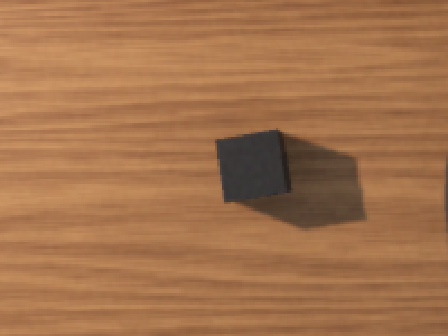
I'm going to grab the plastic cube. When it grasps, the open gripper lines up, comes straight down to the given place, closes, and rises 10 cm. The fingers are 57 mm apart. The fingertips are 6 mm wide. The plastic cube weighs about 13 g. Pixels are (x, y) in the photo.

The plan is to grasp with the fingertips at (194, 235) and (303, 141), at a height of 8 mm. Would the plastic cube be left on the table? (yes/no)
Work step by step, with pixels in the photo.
Way in: clear.
The fingers overlap it by 16 mm from their tips.
Width at the pads: 29 mm
Once gripped, the pads press on it about 15° from head-on.
Weight: about 13 g
Center of mass: (254, 166), 6 mm horizontally from the middle of where it's gripped
The pads can hold that.
Answer: no
